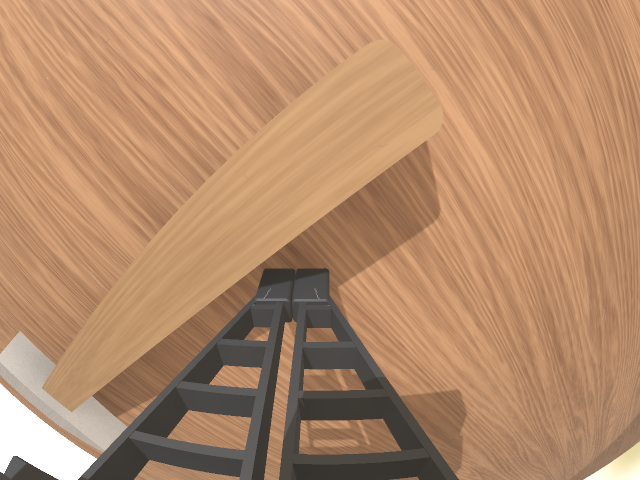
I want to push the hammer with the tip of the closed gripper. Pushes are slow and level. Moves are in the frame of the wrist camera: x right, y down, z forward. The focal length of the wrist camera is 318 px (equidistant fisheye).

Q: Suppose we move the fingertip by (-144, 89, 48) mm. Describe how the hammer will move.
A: It slides along with almost no turn.
